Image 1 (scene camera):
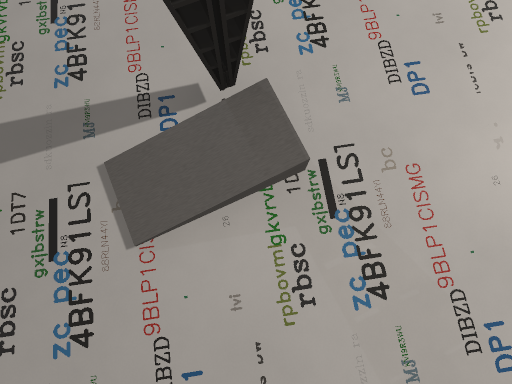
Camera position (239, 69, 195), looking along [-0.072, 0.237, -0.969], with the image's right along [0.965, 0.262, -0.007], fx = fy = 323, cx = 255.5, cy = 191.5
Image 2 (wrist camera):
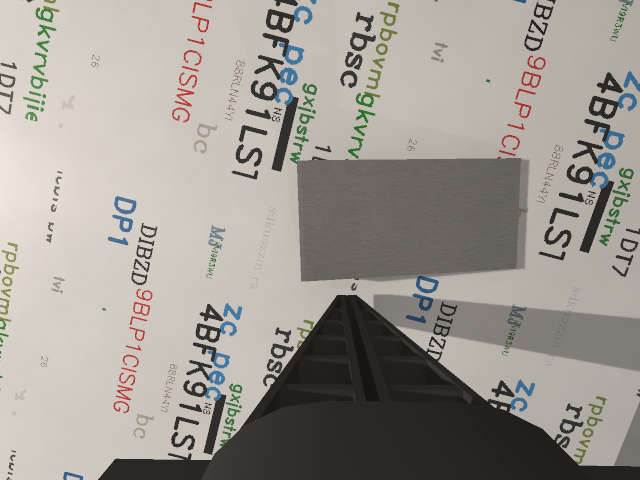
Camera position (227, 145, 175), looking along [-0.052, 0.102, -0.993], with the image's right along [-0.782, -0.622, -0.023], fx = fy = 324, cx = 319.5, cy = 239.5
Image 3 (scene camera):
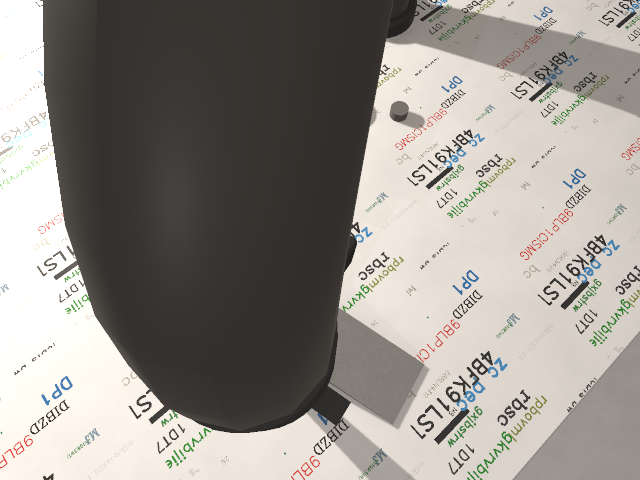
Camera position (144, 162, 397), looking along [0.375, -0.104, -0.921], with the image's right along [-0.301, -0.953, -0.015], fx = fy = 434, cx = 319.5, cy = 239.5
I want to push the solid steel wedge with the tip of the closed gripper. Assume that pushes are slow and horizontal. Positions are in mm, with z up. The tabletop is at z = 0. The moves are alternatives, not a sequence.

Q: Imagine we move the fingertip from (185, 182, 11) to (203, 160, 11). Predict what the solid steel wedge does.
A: It slides, and turns clockwise by about 10° (seen from above).

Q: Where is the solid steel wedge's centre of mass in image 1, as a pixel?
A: (224, 153)

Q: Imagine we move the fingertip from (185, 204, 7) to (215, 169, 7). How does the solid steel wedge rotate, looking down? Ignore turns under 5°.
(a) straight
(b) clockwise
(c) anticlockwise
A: b

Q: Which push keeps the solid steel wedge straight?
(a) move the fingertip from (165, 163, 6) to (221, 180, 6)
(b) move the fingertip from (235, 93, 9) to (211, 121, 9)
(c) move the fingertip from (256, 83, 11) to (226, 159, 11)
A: (b)

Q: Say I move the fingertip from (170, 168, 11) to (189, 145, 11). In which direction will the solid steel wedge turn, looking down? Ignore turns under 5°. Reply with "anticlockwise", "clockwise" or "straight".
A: straight

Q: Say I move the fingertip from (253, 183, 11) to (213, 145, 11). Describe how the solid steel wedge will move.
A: It slides along with almost no turn.

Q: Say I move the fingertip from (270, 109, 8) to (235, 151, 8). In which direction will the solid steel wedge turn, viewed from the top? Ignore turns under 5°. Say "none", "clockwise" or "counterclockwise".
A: counterclockwise

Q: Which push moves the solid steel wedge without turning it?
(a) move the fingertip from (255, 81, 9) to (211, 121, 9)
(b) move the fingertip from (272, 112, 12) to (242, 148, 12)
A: (a)
